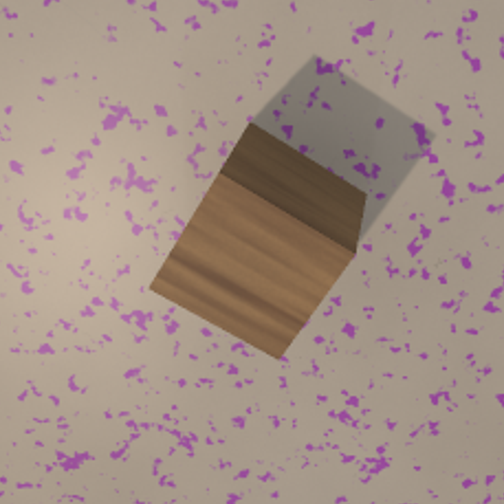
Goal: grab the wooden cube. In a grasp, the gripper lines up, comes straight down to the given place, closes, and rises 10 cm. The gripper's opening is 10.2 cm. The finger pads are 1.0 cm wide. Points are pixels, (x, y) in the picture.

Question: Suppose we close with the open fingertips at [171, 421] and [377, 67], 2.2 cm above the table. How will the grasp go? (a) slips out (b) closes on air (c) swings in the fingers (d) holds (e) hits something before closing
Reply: d
